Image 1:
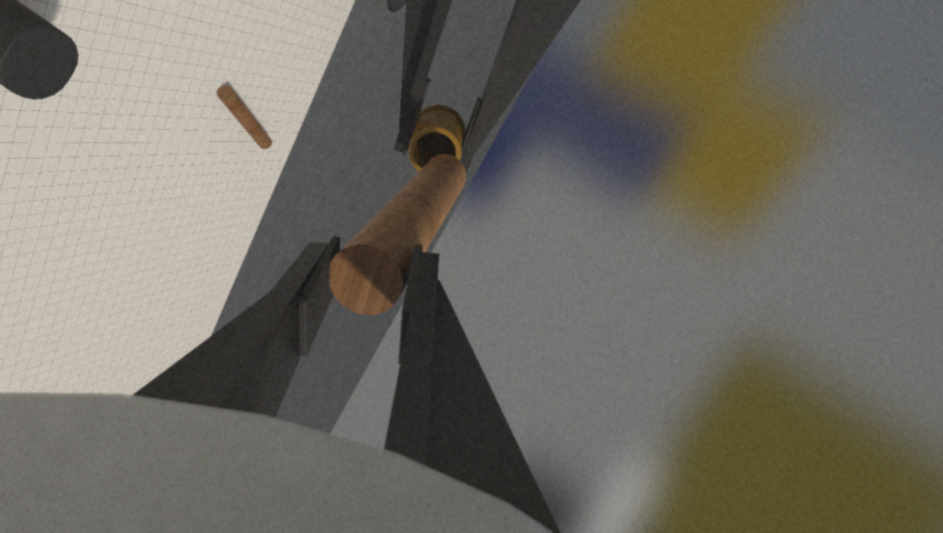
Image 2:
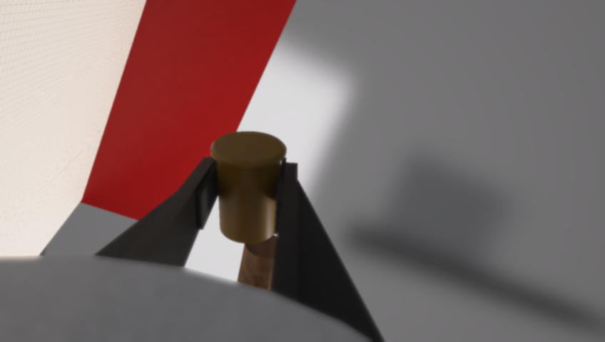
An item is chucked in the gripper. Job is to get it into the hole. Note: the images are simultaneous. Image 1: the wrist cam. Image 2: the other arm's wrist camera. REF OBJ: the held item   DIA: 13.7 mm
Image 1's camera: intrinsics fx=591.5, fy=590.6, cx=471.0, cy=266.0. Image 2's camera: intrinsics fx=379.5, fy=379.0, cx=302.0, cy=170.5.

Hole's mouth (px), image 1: (434, 153)
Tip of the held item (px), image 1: (445, 175)
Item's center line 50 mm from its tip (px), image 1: (413, 216)
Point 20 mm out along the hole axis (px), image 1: (431, 172)
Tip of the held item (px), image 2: (265, 244)
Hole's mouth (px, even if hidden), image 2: (248, 225)
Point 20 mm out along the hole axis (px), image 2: (248, 273)
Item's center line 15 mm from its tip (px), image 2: (257, 279)
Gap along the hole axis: 10 mm
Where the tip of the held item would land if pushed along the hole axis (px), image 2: (266, 221)
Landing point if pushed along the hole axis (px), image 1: (446, 165)
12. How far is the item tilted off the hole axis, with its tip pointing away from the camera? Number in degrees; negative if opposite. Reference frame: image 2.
3
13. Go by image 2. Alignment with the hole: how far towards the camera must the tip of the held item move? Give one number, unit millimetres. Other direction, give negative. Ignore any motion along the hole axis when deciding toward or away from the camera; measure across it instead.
2
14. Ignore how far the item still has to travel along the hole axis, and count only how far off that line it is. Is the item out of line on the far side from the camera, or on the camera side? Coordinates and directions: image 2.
On the far side from the camera, 2 mm.
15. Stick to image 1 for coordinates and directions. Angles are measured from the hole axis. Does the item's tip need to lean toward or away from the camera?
It needs to lean toward the camera.
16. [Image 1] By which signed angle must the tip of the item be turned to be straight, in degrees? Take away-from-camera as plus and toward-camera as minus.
-6°
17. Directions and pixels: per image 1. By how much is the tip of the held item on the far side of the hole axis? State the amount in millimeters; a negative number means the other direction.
4
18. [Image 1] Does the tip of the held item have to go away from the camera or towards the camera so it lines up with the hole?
Towards
